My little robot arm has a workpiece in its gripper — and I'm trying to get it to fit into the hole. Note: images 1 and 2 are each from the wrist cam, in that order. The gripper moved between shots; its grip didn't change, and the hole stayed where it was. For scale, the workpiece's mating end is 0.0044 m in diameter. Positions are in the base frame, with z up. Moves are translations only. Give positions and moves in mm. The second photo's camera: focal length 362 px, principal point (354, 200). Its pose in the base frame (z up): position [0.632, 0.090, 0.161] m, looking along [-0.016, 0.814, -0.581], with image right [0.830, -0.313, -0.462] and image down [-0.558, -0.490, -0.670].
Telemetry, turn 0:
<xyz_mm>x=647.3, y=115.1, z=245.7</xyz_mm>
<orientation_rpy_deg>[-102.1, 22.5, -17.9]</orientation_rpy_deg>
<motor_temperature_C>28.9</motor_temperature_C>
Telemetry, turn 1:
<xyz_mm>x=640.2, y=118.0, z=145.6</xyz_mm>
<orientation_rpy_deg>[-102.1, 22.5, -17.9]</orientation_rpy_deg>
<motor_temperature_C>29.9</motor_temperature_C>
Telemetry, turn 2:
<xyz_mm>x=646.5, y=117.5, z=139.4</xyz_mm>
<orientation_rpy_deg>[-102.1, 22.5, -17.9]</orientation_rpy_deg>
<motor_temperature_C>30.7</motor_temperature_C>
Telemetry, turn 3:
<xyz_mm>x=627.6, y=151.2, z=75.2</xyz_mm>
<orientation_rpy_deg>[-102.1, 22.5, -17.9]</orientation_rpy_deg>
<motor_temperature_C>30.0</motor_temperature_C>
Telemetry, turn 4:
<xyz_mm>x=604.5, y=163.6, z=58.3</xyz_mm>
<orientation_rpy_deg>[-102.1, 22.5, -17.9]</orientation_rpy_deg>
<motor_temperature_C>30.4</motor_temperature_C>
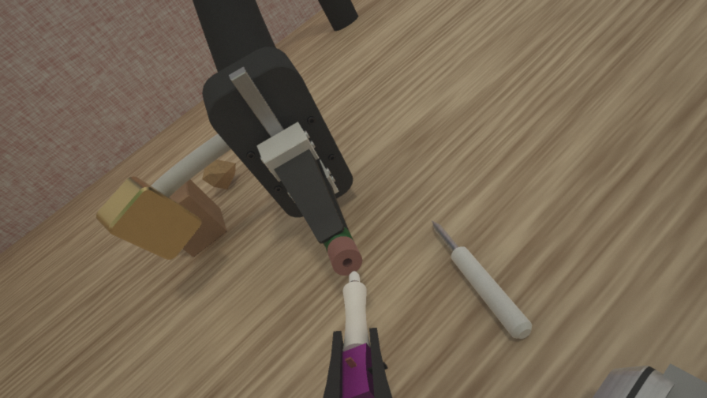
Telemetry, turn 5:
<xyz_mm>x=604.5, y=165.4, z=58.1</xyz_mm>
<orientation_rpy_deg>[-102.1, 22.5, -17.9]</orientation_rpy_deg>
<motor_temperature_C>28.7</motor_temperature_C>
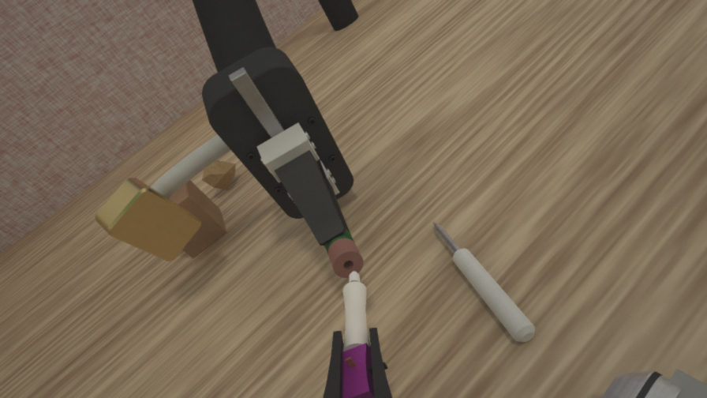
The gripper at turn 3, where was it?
x=627.6, y=151.2, z=75.2

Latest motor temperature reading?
28.7 C
